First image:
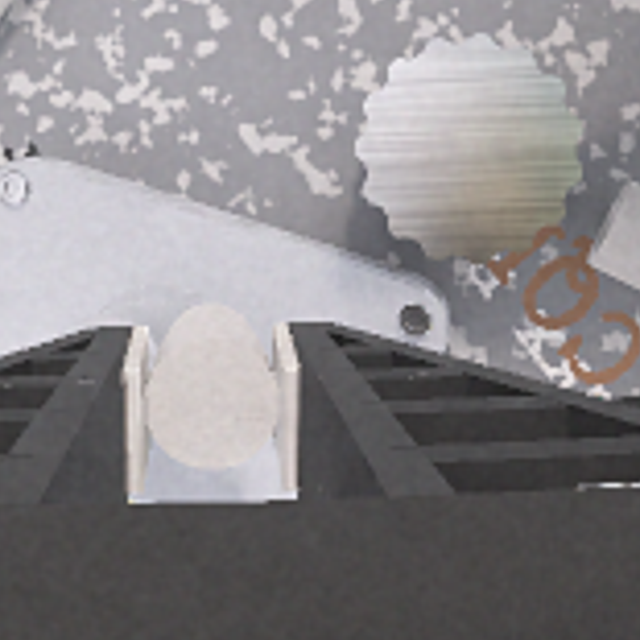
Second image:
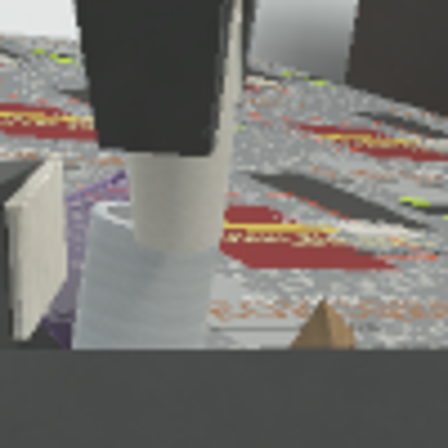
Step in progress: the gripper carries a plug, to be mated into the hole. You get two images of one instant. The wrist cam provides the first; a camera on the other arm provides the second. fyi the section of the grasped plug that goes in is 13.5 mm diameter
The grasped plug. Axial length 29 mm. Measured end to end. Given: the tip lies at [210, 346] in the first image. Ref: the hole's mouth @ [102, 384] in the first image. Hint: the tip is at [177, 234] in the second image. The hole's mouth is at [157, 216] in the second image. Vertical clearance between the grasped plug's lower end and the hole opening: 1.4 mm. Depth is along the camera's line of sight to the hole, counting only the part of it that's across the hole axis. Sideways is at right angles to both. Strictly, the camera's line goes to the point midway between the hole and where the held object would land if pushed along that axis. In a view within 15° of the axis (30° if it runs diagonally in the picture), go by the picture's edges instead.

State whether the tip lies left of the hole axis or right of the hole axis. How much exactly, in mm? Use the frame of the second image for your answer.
Right, 3.0 mm
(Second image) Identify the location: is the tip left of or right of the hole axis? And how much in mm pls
Right, 3.0 mm
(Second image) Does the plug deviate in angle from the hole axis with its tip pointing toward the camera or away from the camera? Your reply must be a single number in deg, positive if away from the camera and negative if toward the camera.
10
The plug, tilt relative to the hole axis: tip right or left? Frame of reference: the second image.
Right
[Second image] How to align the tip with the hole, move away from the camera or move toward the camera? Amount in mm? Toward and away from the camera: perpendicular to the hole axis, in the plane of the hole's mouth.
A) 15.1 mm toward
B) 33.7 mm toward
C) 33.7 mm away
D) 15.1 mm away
D
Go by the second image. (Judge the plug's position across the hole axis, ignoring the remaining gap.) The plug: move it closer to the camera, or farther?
Farther
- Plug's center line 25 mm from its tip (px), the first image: [211, 396]
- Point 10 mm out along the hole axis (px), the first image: [80, 395]
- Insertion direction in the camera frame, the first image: [0.30, -0.03, 0.95]
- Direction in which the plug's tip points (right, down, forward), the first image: [0.10, -0.13, 0.99]
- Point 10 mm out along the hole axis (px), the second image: [168, 144]
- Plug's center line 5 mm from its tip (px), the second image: [178, 197]
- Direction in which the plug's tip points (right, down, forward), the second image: [-0.01, 0.96, 0.28]
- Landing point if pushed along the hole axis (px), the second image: [176, 245]
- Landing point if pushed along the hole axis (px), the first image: [212, 345]
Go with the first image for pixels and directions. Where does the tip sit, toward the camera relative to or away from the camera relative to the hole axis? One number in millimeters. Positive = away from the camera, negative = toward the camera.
-15.3
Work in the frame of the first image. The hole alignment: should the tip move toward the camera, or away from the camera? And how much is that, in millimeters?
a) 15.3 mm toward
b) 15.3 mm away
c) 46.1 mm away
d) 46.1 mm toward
b
